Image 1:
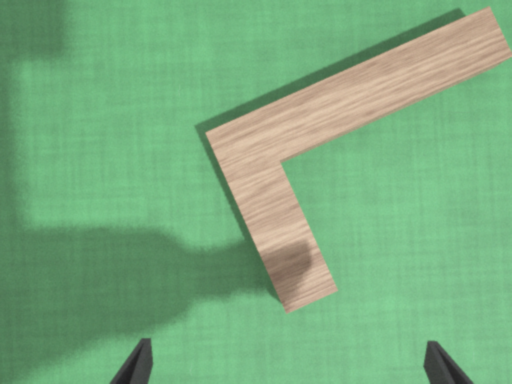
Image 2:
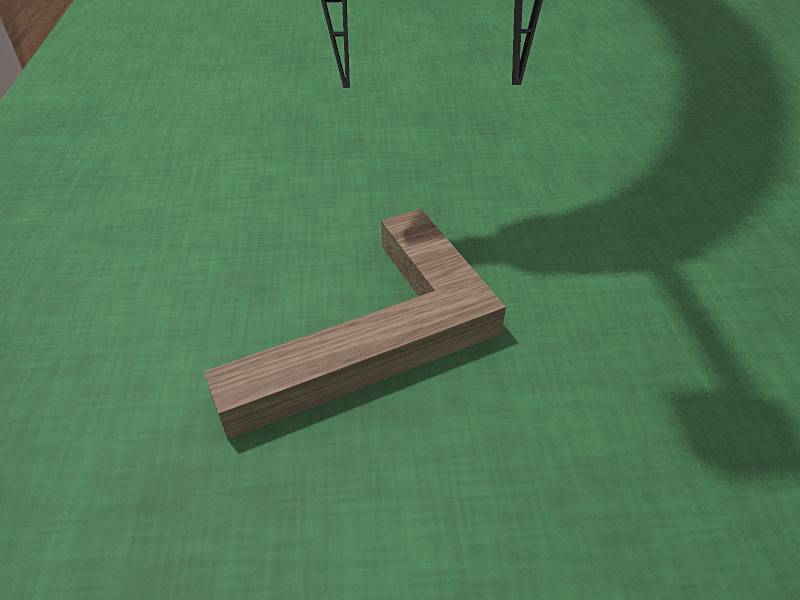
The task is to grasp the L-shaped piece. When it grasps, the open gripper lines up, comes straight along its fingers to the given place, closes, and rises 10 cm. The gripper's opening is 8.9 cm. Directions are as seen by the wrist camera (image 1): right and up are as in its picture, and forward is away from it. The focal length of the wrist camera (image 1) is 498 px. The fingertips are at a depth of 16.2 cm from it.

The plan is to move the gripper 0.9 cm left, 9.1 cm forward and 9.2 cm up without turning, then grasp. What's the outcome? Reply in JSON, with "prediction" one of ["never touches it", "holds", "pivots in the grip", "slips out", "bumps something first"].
{"prediction": "bumps something first"}
